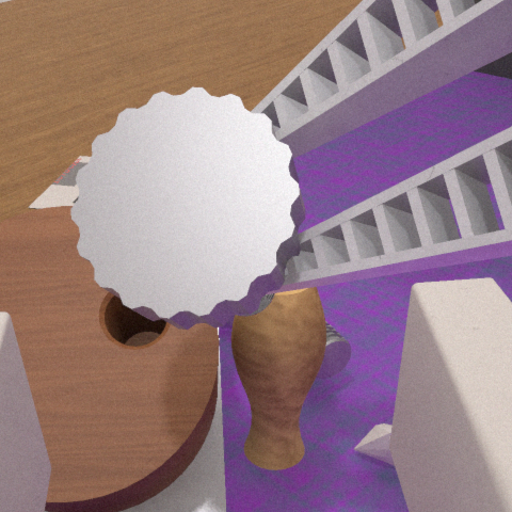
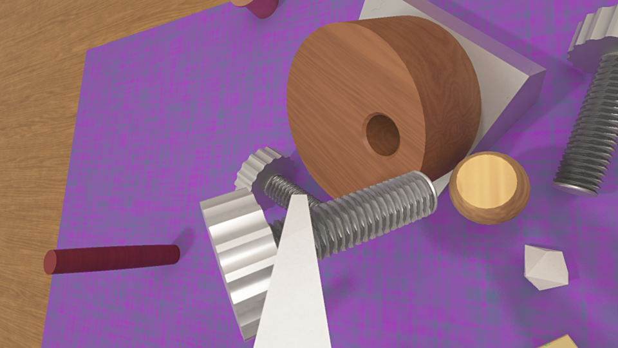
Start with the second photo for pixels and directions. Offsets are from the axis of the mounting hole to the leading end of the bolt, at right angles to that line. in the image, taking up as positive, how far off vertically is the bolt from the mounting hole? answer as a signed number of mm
-31 mm

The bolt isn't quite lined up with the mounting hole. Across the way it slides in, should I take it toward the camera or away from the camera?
away

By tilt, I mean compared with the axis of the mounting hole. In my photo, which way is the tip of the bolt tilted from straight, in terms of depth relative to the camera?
Toward the camera

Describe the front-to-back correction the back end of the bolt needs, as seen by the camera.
Leaning toward the camera
